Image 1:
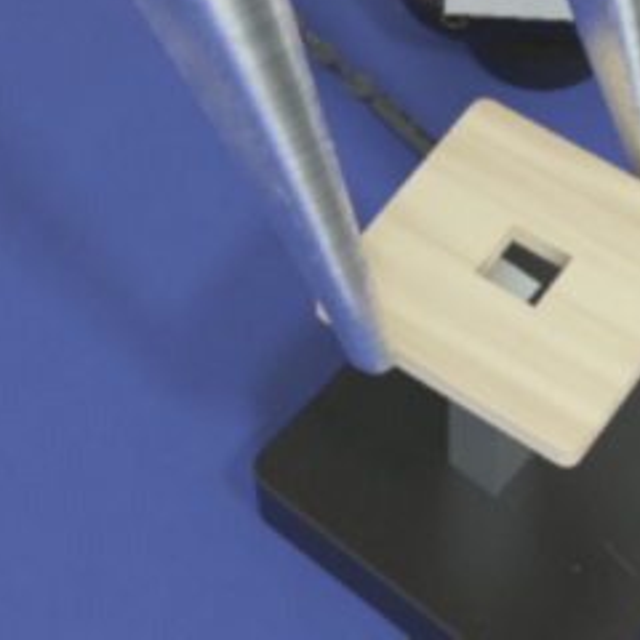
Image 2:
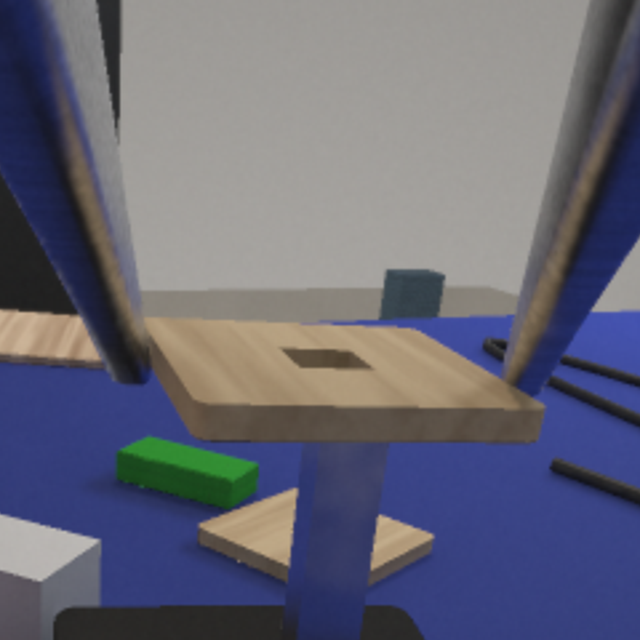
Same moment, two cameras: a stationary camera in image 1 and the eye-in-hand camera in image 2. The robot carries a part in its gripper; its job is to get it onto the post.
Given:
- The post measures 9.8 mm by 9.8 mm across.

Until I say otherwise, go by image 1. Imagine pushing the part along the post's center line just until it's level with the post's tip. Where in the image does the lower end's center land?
[522, 282]
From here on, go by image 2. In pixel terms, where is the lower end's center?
[322, 391]
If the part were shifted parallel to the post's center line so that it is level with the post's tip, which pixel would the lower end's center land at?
[321, 393]
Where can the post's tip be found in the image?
[350, 399]
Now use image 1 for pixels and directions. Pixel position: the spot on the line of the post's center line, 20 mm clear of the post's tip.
[496, 212]
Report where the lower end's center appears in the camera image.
[522, 281]
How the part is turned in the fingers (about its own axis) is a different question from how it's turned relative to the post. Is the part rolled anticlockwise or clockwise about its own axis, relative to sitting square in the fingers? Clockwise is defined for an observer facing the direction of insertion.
Anticlockwise
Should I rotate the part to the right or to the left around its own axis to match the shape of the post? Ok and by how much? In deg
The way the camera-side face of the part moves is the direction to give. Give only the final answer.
Left, 5°
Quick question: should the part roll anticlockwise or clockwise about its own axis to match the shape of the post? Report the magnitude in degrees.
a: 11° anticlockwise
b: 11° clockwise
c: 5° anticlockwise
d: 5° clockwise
d
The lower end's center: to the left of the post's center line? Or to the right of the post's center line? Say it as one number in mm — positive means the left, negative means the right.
-4.1
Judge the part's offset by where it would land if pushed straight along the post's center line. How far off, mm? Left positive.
-4.1 mm
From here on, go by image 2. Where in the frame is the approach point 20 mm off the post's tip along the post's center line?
[370, 249]
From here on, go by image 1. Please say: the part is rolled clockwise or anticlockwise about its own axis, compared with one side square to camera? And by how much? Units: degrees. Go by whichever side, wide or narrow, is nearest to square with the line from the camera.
Clockwise, 30°
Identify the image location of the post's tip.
[494, 288]
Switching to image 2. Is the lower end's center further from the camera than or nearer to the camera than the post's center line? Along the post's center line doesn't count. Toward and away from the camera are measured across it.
Further
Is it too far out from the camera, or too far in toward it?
Too far out from the camera, 1.5 mm.
